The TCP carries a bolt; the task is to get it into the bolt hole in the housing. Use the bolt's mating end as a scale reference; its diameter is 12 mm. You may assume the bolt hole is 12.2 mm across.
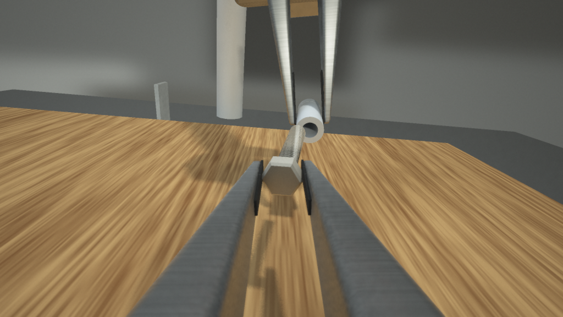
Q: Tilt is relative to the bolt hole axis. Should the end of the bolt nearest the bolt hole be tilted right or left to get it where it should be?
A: left
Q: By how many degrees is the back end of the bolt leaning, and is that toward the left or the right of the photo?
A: 5.2°, toward the left.
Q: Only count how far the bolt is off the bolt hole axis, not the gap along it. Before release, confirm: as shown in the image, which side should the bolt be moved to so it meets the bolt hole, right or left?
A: Right
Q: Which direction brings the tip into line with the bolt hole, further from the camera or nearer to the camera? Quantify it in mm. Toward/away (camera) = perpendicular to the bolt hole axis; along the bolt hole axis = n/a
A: further, 1 mm
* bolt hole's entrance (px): (309, 130)
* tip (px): (297, 132)
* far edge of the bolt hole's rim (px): (309, 137)
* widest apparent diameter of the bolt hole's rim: 16 px
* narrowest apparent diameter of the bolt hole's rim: 15 px
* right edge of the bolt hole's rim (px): (317, 130)
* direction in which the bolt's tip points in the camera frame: [0.17, -0.44, 0.88]
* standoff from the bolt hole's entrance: 8 mm
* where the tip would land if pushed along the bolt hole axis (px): (297, 128)
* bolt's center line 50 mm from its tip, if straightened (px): (294, 165)
